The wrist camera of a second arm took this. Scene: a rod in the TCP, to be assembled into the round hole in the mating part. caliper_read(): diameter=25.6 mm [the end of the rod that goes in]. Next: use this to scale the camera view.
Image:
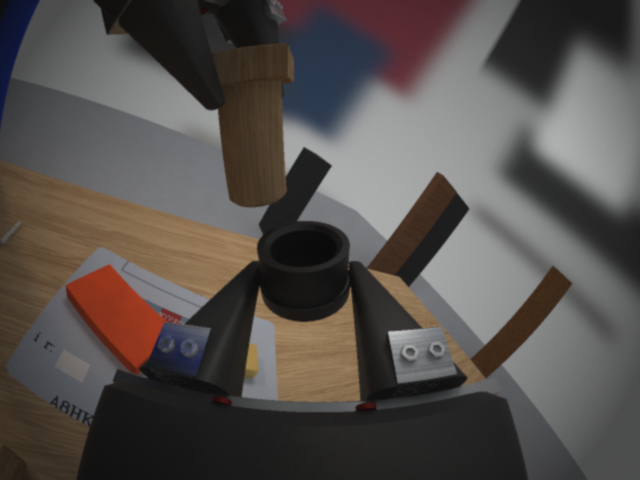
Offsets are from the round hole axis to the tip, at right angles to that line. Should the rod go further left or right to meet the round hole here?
right

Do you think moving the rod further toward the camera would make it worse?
No

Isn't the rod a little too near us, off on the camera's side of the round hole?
No
